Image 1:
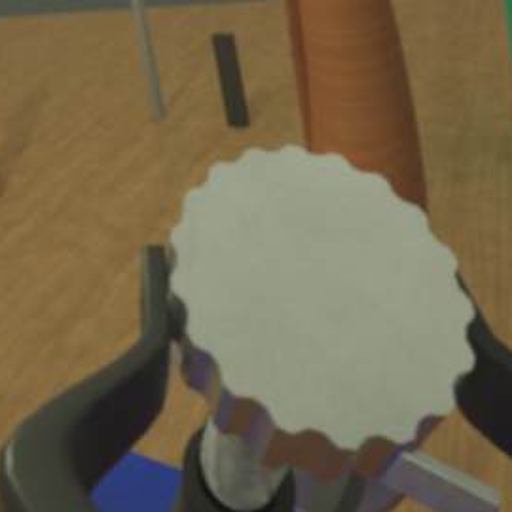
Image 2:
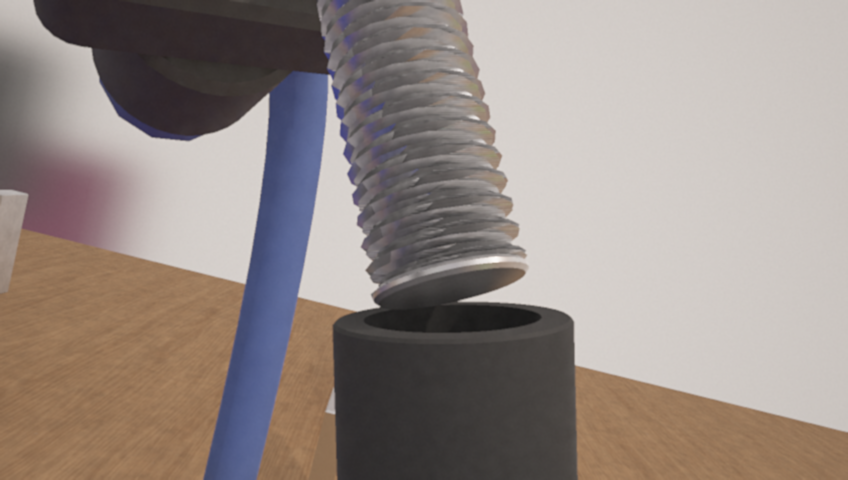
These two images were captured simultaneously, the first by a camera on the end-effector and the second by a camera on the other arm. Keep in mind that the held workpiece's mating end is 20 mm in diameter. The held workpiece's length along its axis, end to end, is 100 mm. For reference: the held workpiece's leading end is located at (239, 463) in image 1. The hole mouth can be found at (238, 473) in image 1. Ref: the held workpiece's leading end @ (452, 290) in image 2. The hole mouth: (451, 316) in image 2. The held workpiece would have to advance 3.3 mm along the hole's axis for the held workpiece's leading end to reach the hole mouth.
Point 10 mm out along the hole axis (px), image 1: (241, 444)
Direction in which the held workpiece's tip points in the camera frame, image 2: [0.20, 0.94, -0.28]
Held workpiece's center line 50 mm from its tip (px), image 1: (268, 387)
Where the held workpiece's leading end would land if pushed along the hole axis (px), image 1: (238, 472)
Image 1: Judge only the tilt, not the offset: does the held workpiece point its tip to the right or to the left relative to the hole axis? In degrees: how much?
Left, 5°
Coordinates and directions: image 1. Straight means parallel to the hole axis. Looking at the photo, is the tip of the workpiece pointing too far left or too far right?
It's pointing too far left.
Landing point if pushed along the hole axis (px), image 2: (453, 317)
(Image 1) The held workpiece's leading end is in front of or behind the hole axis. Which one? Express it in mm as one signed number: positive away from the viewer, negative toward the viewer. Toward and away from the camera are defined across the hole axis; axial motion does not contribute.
0.3
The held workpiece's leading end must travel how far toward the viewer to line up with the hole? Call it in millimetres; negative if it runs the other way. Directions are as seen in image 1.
0.3
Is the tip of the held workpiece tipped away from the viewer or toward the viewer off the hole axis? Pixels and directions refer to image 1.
Away
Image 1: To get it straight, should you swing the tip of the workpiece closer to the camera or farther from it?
closer
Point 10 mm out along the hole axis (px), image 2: (449, 234)
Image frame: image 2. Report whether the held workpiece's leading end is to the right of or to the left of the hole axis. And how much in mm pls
Right, 0.1 mm
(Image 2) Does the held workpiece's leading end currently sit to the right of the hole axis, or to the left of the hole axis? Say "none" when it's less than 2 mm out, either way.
none
